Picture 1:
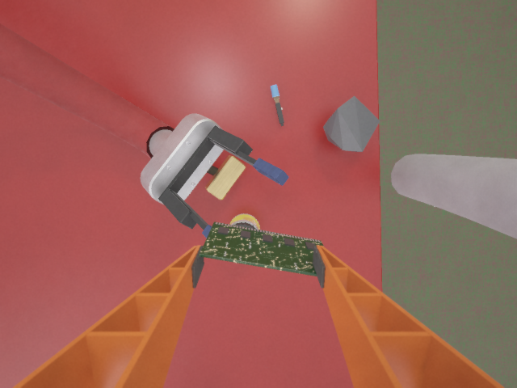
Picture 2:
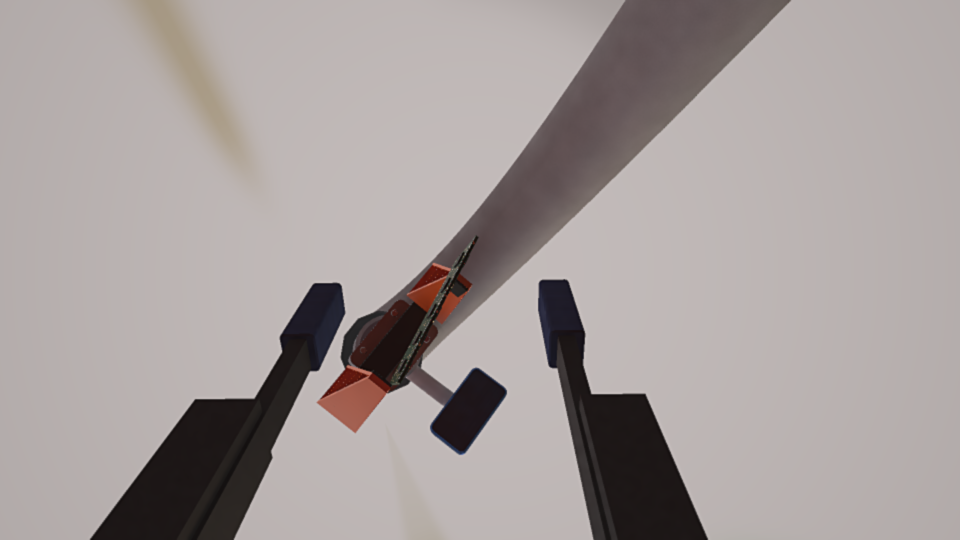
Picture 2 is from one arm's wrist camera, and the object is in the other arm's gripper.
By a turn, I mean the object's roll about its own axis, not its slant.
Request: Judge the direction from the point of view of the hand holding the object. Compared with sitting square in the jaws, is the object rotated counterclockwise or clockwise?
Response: clockwise
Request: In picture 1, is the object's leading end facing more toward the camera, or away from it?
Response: away
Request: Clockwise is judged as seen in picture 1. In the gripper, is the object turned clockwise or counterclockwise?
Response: clockwise
